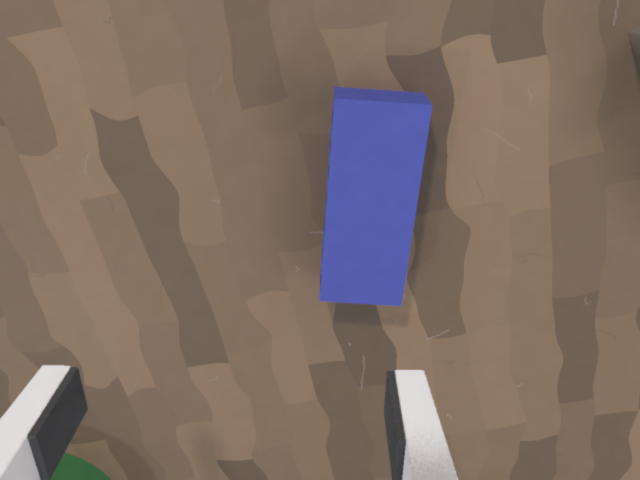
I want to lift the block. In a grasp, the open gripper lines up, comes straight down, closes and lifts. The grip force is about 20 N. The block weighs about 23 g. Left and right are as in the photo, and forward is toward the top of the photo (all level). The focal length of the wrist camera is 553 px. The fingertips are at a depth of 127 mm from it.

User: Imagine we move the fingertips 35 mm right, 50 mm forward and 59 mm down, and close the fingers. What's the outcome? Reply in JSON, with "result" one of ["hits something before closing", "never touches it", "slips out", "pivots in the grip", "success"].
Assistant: {"result": "success"}

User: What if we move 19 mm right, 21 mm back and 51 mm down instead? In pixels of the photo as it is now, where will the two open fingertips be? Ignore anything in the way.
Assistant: [214, 331] and [424, 334]
